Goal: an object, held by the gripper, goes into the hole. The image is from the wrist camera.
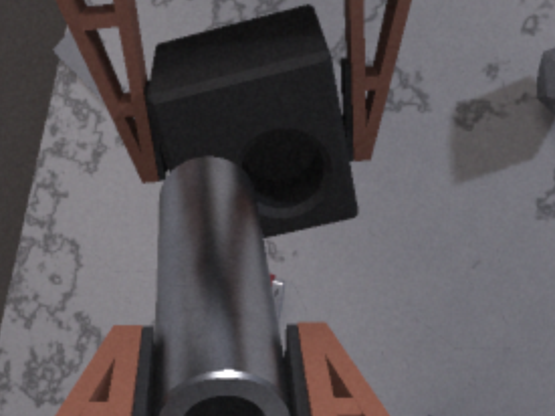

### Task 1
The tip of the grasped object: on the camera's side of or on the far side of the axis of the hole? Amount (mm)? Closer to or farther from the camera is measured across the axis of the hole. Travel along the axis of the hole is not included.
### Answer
camera's side, 14.5 mm

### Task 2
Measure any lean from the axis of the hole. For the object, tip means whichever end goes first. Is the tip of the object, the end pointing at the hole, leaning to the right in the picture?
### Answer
No

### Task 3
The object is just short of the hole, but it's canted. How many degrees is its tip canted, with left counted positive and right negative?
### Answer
+2°
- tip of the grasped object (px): [207, 201]
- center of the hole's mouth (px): [283, 174]
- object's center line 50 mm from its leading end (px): [217, 343]
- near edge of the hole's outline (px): [281, 135]
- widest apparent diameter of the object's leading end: 97 px
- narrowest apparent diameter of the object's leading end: 86 px
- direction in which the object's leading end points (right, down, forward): [-0.06, -0.60, 0.80]
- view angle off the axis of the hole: 27°
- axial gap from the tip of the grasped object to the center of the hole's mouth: 38.3 mm
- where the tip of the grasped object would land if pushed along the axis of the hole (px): [208, 129]
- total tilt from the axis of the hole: 2°
